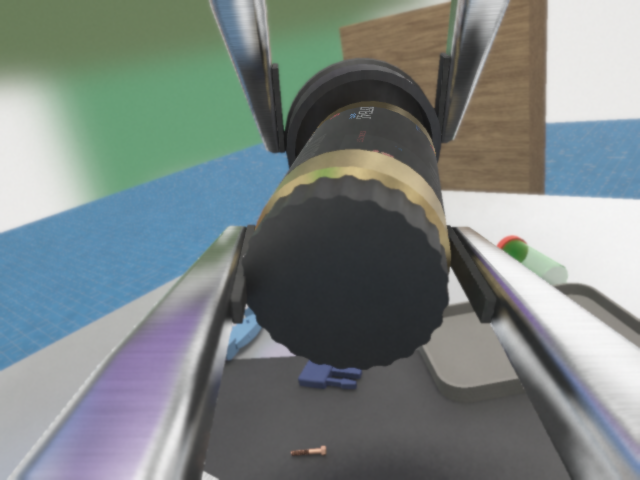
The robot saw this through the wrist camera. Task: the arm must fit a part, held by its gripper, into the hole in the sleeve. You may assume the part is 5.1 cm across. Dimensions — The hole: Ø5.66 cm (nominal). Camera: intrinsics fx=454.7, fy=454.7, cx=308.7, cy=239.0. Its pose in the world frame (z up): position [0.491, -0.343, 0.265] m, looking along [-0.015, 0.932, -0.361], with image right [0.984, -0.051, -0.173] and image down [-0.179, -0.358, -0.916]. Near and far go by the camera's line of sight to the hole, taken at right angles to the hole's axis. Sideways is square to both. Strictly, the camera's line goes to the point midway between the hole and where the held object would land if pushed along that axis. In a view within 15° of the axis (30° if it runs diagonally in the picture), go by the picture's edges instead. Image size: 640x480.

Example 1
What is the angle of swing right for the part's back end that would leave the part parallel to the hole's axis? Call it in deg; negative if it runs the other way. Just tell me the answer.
+11
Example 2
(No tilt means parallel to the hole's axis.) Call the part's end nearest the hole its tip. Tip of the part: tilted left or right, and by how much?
Right by 11°
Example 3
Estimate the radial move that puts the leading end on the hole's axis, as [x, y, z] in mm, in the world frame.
[-0.8, -0.3, 3.0]
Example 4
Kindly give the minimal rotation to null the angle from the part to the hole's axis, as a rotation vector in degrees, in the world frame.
[2, -2, 12]
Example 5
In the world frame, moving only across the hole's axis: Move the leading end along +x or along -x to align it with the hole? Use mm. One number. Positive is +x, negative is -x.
-1
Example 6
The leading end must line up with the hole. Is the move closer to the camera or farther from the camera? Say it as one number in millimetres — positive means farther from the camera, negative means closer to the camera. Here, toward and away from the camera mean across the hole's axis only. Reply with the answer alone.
-3
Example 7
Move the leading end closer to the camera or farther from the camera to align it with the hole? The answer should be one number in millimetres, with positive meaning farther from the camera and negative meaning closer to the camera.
-3
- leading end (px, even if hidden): x=369, y=165
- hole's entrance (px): x=363, y=151
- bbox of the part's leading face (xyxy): [311, 105, 430, 219]
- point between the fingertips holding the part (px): x=348, y=234
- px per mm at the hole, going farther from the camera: 2.3
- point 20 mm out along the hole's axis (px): x=370, y=167
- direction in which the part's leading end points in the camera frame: [0.19, -0.47, 0.86]
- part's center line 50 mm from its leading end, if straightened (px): x=391, y=222
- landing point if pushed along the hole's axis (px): x=366, y=158
